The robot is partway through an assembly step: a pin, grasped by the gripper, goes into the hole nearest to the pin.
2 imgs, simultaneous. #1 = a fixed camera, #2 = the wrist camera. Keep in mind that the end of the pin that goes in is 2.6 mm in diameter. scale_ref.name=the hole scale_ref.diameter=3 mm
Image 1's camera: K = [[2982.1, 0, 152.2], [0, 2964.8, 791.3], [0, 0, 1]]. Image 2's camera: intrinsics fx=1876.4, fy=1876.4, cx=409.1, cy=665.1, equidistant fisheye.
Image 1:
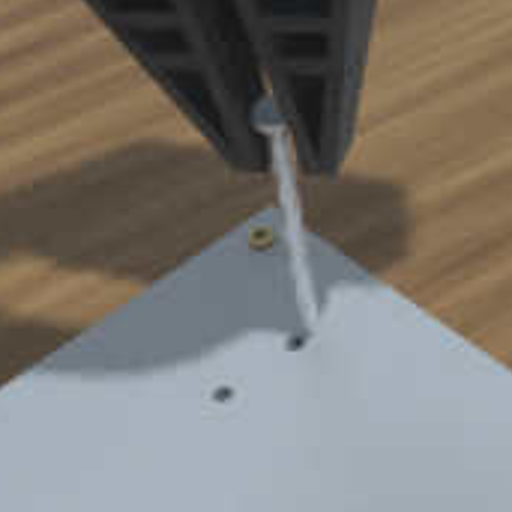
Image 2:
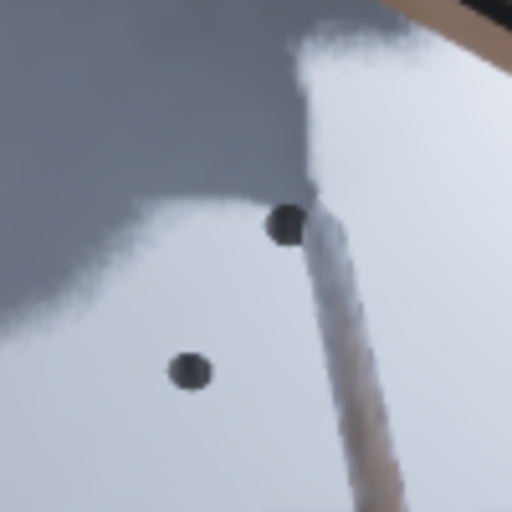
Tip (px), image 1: (311, 333)
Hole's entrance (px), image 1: (295, 343)
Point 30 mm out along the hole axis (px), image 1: (240, 172)
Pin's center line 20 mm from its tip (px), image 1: (294, 230)
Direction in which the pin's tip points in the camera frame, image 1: [0.16, 0.55, 0.82]
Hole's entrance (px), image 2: (288, 226)
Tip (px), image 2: (315, 199)
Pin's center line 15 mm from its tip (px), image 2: (347, 350)
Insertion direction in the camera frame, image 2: [0.00, -0.69, 0.73]
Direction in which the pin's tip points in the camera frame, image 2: [-0.15, -0.72, 0.68]
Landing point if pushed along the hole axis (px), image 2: (316, 198)
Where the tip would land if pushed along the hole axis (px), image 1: (311, 334)
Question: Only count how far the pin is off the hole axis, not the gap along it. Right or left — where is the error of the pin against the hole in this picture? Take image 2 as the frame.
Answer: Right
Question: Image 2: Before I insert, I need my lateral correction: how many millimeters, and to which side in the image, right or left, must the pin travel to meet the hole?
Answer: 1.5 mm, left
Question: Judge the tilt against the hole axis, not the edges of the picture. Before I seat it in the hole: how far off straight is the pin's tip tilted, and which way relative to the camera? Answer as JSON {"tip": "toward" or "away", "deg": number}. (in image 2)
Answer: {"tip": "toward", "deg": 2.5}
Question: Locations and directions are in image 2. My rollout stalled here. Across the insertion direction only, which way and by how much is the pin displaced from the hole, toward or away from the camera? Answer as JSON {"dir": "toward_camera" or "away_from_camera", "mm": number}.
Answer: {"dir": "toward_camera", "mm": 2.1}
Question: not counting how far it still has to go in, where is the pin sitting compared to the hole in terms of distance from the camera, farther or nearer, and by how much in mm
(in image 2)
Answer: nearer, 2.1 mm
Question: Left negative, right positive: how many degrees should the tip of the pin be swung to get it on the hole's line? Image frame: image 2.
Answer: 9.1°
